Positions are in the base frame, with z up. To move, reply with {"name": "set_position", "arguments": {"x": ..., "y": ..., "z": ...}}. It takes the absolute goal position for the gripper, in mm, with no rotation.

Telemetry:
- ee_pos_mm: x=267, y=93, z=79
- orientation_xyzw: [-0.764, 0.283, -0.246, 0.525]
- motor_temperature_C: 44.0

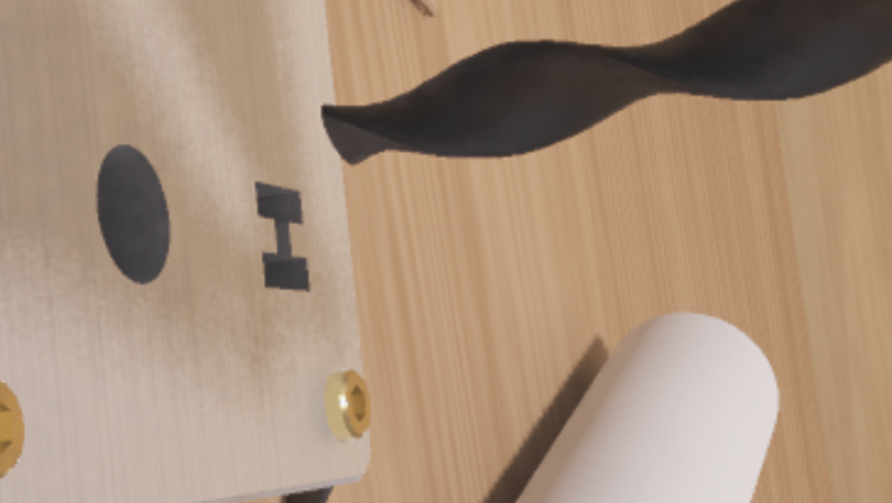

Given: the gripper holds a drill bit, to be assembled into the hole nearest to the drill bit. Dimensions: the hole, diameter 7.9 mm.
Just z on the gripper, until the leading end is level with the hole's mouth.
{"name": "set_position", "arguments": {"x": 267, "y": 93, "z": 66}}

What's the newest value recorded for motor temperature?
44.0 C
